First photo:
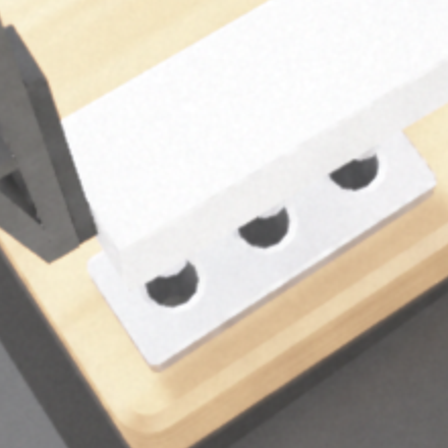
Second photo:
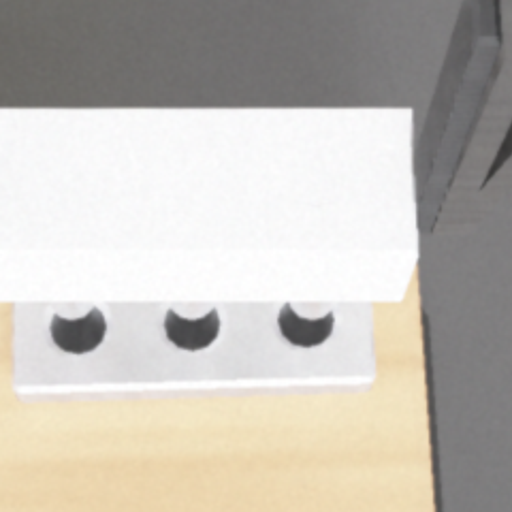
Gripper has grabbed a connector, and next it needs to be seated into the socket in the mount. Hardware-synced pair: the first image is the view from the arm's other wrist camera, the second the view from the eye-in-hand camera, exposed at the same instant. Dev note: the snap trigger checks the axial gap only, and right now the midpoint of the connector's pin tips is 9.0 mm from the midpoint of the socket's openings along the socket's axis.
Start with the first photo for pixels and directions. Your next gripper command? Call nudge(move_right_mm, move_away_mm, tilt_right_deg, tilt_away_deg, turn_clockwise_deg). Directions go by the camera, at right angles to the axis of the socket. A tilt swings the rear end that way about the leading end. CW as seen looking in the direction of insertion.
nudge(0.0, -0.1, 0, 0, -2)
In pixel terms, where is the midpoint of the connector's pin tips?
(263, 195)
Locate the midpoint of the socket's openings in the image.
(263, 220)
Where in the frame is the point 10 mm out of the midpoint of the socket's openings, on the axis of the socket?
(263, 193)
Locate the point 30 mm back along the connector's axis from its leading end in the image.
(263, 93)
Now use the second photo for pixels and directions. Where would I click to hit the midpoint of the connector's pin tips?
(191, 296)
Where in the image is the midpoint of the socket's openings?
(192, 321)
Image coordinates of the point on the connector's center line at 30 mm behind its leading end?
(191, 189)
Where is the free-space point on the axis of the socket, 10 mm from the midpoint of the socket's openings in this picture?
(192, 293)
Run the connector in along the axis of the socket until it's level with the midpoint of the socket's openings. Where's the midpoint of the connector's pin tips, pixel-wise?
(191, 322)
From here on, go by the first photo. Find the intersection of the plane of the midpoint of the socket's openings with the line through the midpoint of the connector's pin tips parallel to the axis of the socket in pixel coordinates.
(263, 220)
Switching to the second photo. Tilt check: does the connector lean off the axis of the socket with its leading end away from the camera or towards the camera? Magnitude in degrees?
0°
